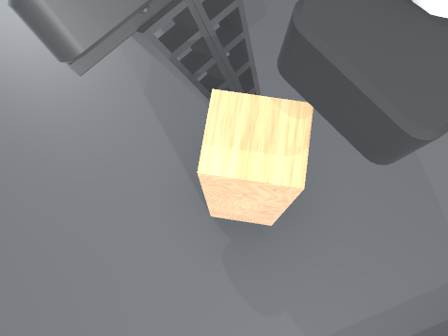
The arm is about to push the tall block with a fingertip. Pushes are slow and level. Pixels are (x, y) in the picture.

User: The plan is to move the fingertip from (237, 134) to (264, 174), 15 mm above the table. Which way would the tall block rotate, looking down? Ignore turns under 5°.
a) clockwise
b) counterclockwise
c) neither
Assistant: a
